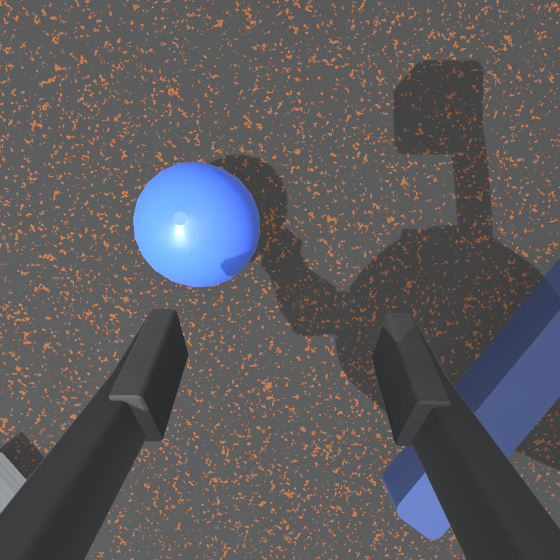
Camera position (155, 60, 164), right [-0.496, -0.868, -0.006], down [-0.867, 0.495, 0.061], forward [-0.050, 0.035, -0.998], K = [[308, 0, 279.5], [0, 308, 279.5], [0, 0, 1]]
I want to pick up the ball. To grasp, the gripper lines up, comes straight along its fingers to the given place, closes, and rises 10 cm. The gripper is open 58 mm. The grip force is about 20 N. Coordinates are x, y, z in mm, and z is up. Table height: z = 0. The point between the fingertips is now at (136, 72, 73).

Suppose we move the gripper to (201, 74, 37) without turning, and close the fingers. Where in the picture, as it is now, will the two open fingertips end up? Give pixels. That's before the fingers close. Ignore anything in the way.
(123, 176) and (266, 178)

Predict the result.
It's held firmly, and lifts cleanly.

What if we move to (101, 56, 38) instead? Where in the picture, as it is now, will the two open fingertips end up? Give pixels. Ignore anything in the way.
(283, 366) and (422, 368)

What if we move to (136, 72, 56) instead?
(196, 321) and (360, 324)
